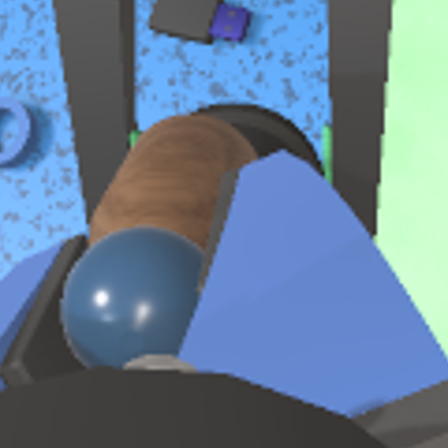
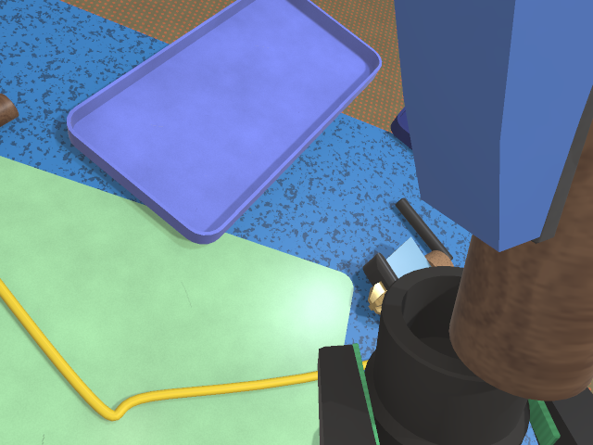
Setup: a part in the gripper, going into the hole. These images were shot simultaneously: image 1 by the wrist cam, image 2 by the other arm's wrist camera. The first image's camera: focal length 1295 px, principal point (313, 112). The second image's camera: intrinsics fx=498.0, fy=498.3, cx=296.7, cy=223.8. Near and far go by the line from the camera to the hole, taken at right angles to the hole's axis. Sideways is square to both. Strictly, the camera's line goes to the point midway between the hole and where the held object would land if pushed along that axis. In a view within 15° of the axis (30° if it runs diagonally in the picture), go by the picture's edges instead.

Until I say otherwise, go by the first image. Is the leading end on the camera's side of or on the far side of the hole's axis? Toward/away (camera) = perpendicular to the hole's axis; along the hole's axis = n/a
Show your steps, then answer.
The first image: leading end at (193, 178), hole at (224, 238)
The second image: leading end at (517, 346), hole at (462, 314)
Let g be the gap along the axis, d the offset away from the first image's camera, and s the offset to the right in the first image
s ≈ -6.0 mm
In the first image it looks -6.6 mm out along the axis: 0.33 g + 0.94 d + 0.05 s = -6.6
In the second image it looks -2.0 mm out along the axis: 0.75 g + 0.64 d - 0.14 s = -2.0
Solving: g = 2.8 mm, d = -7.7 mm
So: Camera's side
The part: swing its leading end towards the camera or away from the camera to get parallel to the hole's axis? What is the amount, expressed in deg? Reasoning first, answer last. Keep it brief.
If it were straight, the part would be seen about 17° from end-on
It's seen about 18° from end-on
Its back end leans 18 - 17 = 1° away from the camera, so its leading end points towards the camera
So: 1° away
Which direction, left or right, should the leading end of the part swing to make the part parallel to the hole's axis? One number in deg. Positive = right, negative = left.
-1
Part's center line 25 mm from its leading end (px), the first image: (168, 245)
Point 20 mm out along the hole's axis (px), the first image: (211, 294)
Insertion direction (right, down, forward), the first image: [0.01, -0.23, 0.97]
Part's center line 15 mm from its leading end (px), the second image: (551, 253)
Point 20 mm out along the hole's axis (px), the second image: (492, 198)
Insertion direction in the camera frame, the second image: [0.00, 0.83, 0.56]
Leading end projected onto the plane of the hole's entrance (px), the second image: (512, 361)
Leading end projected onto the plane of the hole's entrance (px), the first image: (195, 172)
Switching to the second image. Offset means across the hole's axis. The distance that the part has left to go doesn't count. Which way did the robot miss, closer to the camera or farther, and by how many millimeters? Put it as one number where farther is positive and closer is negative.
-5.8 mm
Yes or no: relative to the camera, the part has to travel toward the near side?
No
